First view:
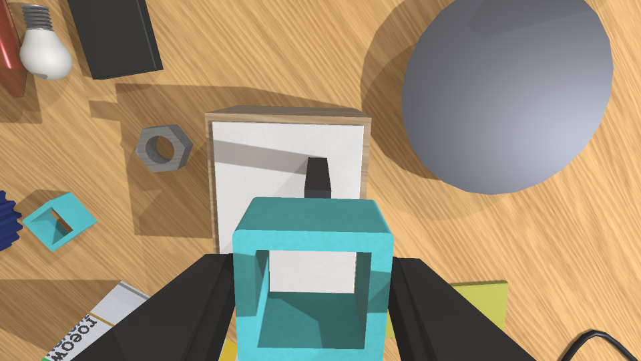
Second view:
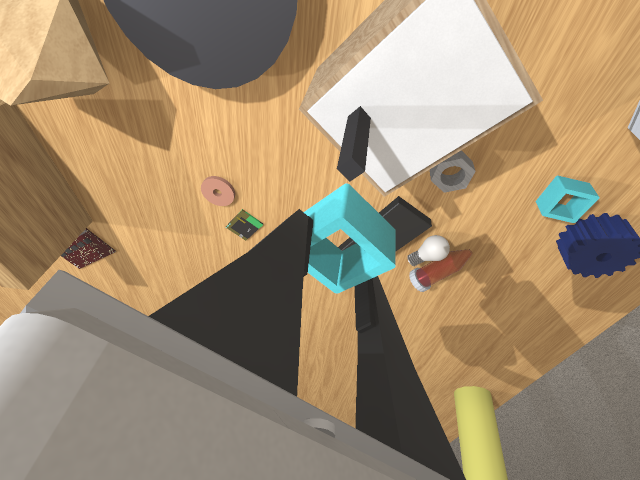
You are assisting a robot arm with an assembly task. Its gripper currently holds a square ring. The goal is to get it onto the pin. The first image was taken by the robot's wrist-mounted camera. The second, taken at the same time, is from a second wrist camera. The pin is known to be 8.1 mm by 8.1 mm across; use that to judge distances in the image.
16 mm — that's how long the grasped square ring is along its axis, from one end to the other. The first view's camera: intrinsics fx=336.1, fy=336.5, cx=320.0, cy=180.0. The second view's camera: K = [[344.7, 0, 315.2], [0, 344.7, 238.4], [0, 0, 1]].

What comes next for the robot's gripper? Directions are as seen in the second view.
It's lined up and straight, so slide it straight on.

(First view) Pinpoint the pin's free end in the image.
(317, 203)

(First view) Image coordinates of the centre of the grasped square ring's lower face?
(313, 254)

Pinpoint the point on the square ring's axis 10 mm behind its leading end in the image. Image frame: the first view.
(312, 281)

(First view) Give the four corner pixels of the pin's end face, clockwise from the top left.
(304, 189), (331, 190), (330, 215), (303, 215)

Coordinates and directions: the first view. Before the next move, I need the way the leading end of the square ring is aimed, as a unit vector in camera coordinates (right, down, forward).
[-0.01, -0.27, 0.96]

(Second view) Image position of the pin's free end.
(350, 170)

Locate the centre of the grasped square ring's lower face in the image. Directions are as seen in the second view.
(344, 224)

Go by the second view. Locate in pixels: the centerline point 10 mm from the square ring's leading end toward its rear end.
(340, 245)

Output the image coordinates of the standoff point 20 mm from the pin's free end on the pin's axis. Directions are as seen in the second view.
(345, 200)

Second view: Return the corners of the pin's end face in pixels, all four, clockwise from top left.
(336, 168), (351, 157), (365, 171), (349, 182)

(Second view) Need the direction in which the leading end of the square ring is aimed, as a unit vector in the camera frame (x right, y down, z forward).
[0.16, -0.69, 0.70]

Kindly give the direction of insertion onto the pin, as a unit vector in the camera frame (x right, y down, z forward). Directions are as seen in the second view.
[0.16, -0.70, 0.70]

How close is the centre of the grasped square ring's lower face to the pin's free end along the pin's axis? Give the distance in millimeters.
32.2 mm

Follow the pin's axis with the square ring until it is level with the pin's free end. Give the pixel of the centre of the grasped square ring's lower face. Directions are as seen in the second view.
(352, 171)

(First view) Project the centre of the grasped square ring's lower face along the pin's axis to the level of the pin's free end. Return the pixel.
(314, 203)

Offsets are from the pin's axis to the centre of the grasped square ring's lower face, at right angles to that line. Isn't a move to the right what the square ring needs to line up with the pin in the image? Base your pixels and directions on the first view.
Yes
